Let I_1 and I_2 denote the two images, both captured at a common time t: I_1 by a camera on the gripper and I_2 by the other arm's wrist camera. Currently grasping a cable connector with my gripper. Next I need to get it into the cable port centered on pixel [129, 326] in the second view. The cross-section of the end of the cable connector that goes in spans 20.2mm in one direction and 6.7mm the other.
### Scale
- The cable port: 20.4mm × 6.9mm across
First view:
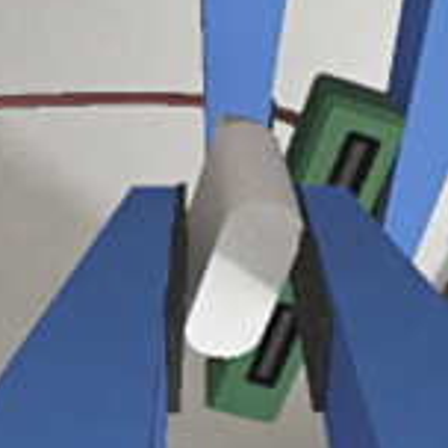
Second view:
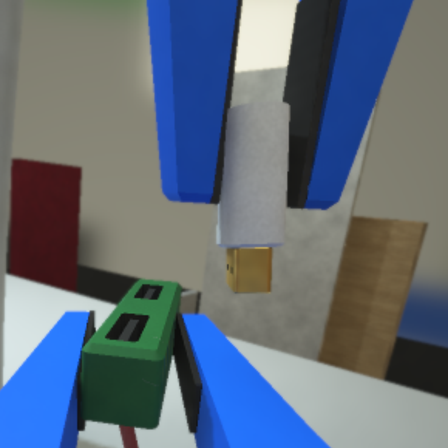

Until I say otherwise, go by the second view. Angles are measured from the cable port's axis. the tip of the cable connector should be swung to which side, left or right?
left
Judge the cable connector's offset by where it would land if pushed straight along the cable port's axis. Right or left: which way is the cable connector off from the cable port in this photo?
It's off to the right.
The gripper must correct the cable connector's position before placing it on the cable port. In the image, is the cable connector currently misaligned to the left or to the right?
To the right
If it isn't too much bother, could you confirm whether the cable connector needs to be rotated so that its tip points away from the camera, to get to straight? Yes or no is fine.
Yes
